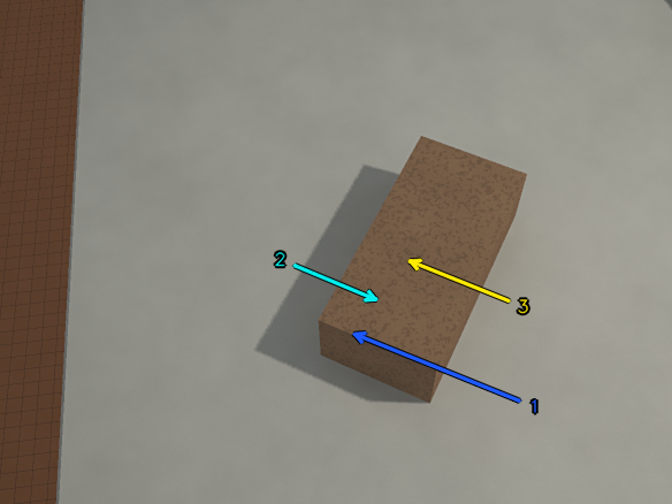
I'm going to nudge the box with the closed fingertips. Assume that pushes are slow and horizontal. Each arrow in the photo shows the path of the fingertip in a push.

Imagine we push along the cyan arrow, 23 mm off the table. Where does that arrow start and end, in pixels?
From (295, 265) to (375, 299)

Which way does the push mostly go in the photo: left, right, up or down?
right

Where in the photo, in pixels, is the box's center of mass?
(425, 263)

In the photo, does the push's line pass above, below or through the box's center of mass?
Below it

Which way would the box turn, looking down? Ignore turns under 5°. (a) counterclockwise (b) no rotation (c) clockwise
a
